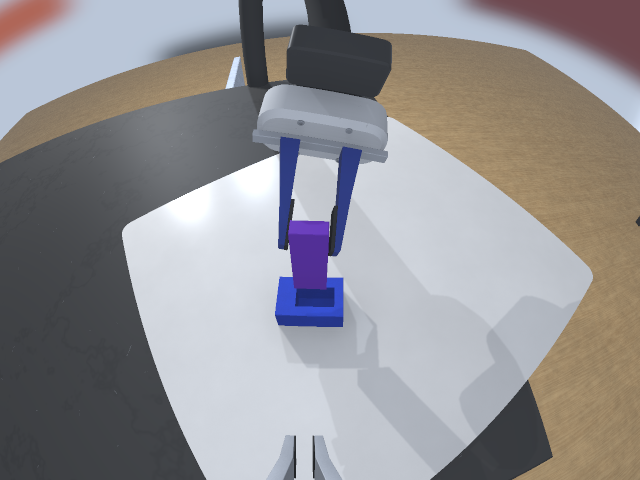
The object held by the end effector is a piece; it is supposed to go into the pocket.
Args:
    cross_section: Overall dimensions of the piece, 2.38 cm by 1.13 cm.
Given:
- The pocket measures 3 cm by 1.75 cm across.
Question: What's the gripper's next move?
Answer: Tilt the piece's upper end 2° left, pivoting on its bottom. Move the piece 2 mm right and 4 mm to the near side. Then slide it straight in.
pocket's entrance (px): [315, 296]
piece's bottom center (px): [310, 282]
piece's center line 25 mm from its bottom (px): [310, 263]
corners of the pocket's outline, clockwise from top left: [296, 286], [334, 287], [334, 307], [295, 306]
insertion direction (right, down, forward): [0.03, 0.64, 0.77]
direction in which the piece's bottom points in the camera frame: [-0.01, 0.64, 0.77]
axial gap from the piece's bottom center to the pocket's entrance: 14 mm
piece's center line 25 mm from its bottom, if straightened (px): [308, 263]
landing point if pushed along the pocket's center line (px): [311, 292]
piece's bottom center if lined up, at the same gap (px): [314, 287]
